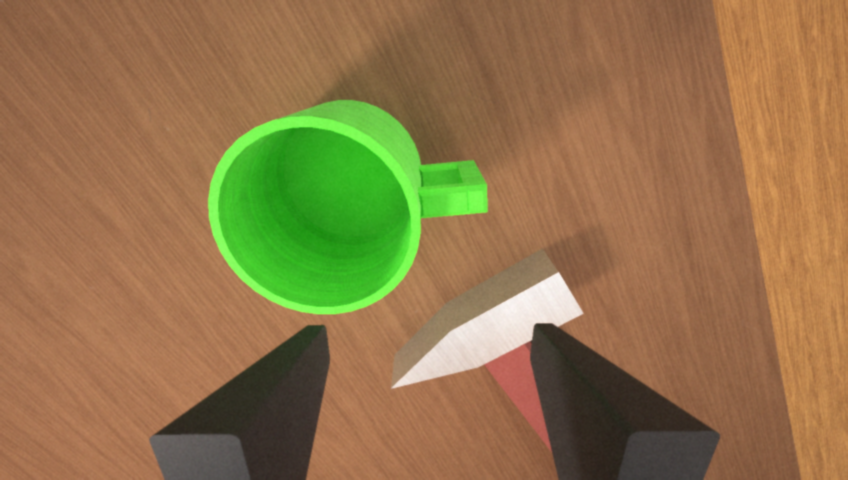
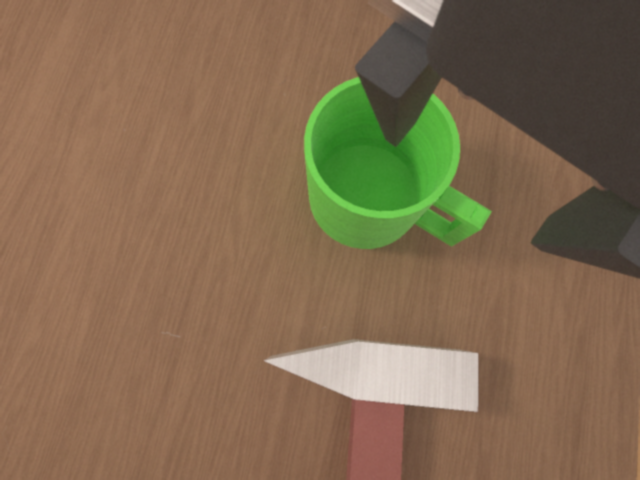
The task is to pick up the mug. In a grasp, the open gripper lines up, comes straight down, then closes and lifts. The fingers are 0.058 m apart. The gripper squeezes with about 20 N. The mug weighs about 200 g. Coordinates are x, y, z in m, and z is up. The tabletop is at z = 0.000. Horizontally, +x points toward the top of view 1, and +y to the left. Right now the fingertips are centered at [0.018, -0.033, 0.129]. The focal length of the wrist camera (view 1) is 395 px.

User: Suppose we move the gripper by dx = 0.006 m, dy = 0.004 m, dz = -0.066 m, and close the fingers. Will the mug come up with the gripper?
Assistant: Yes
